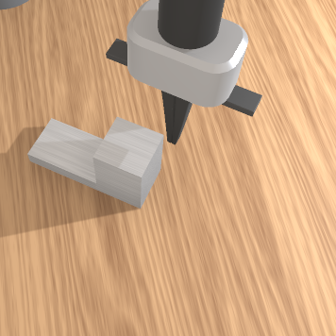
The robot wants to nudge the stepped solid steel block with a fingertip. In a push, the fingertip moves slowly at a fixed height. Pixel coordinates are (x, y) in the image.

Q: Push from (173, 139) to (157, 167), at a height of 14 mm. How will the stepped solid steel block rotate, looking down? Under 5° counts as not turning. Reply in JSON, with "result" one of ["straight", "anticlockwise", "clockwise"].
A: {"result": "clockwise"}

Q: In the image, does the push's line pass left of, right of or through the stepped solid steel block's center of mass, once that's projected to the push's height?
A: Right of it

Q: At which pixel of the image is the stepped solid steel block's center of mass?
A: (113, 160)

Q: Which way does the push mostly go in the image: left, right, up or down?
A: down
